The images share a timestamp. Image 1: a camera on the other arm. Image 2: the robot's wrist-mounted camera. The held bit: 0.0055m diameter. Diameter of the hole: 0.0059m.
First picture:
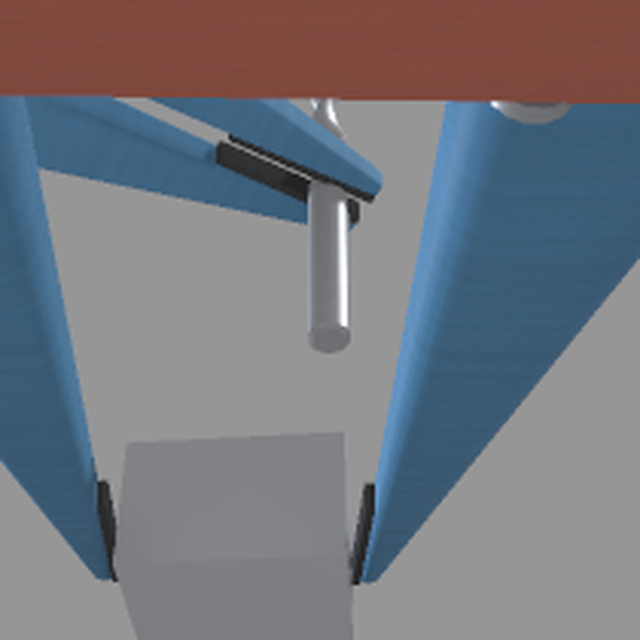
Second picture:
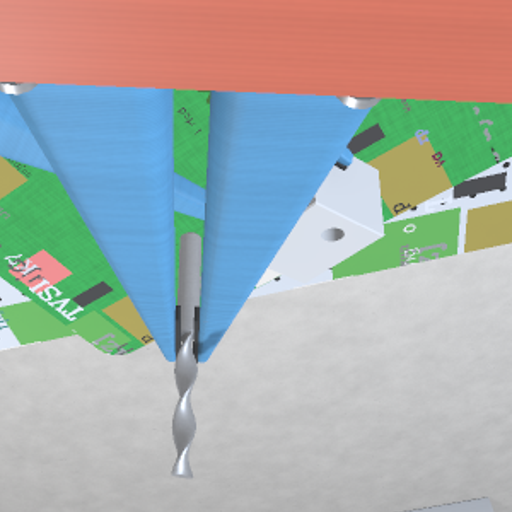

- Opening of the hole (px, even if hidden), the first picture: (192, 495)
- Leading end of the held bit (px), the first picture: (329, 340)
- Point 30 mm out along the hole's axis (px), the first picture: (202, 347)
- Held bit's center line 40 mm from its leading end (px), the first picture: (327, 144)
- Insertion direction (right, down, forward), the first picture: [-0.03, 0.80, -0.60]
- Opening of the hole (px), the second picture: (332, 234)
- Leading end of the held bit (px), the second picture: (190, 237)
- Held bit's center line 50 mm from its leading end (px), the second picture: (184, 423)
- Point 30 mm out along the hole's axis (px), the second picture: (338, 341)
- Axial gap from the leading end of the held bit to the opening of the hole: 0.6 mm
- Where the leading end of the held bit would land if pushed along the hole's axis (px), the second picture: (191, 235)
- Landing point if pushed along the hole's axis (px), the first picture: (329, 344)
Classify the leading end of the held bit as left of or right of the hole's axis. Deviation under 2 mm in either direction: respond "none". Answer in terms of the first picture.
Right
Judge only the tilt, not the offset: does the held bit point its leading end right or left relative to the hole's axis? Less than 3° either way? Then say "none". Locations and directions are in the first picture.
none
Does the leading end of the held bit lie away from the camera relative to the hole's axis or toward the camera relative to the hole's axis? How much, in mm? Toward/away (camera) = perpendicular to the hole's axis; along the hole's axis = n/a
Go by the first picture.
Toward, 31.1 mm
